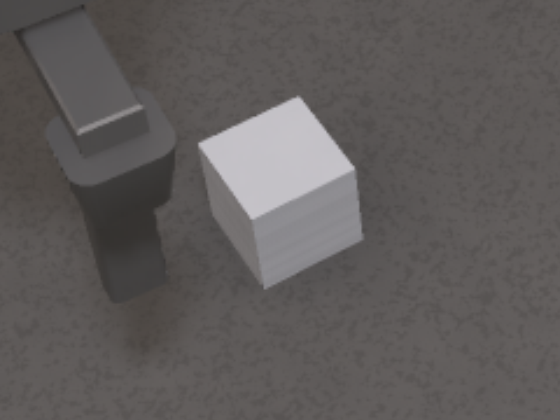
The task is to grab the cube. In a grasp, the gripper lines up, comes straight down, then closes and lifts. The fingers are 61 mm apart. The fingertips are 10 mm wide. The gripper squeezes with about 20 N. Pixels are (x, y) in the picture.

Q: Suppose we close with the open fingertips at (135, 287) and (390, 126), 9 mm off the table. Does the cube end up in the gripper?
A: Yes.
